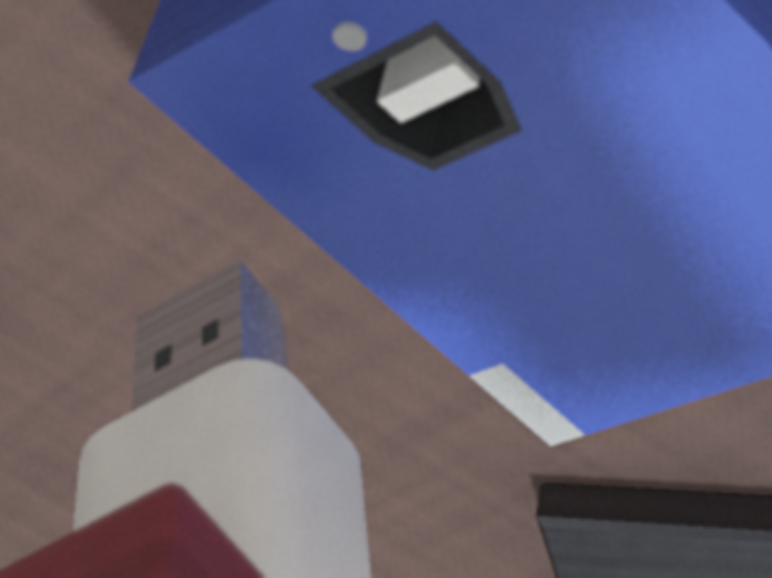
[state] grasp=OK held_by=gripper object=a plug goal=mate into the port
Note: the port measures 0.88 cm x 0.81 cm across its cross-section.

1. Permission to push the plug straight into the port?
Not yet. Swing the plug's tail end 12° left and 17° farther from the camera, pivoting on its tip. Twist it 10° counterclockwise, as seen from its tail end. Shift the plug 8.9 mm right and 16.8 mm closer to the camera. Then guide it straight in.
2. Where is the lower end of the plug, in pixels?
(220, 322)
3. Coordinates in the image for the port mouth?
(425, 102)
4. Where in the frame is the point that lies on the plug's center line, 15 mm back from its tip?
(220, 496)
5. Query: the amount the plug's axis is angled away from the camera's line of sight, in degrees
40°
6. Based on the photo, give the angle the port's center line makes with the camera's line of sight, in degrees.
48°
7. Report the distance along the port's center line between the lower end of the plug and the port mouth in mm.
7.9 mm
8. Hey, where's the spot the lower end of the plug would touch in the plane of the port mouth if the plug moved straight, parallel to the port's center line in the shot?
(248, 227)
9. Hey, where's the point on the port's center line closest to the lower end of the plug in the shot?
(402, 201)
